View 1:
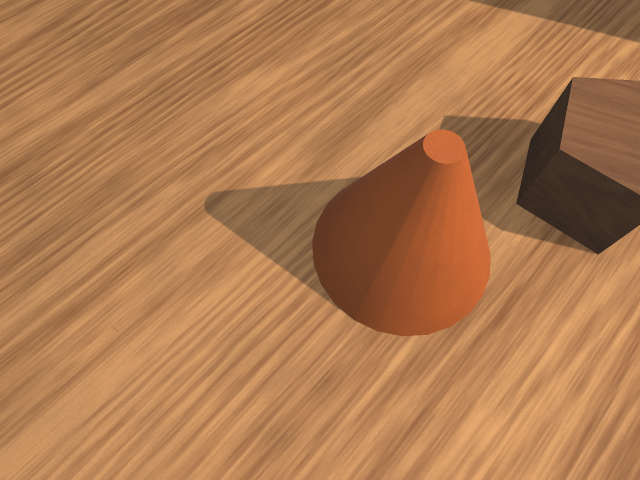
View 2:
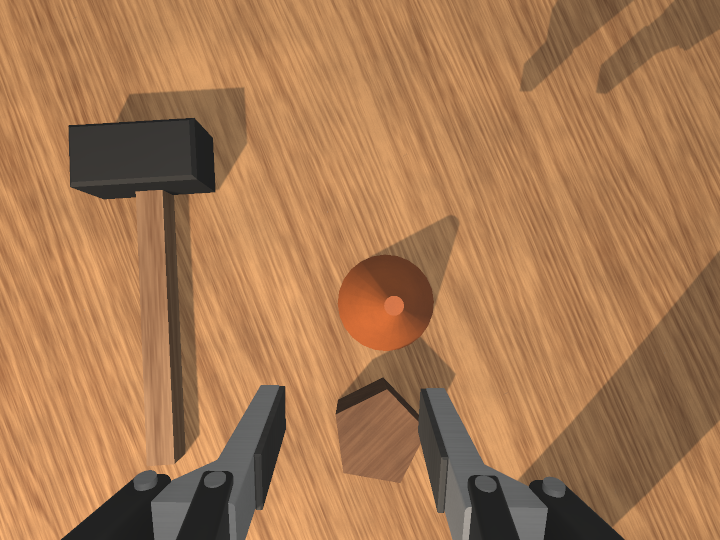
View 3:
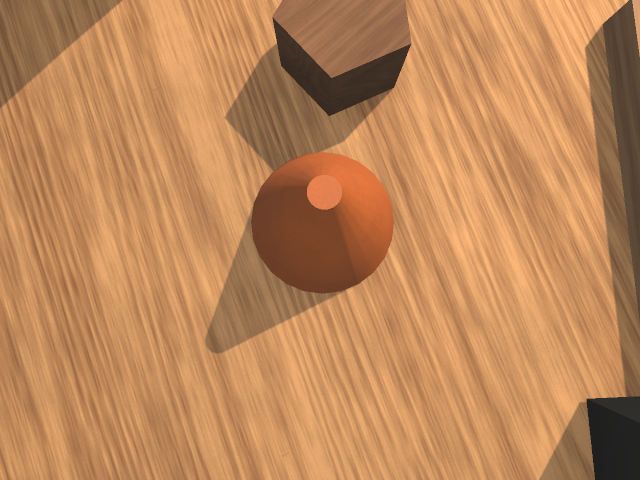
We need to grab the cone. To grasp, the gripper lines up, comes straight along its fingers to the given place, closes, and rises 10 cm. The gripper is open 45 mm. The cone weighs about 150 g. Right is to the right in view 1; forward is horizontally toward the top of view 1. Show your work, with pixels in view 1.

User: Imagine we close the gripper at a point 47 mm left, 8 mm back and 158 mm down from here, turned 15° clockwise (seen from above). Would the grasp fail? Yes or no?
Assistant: Open fingertips: (397, 167) and (431, 288)
Their height above the table: 62 mm
Way in: a finger hits the cone at (438, 130).
Answer: Yes
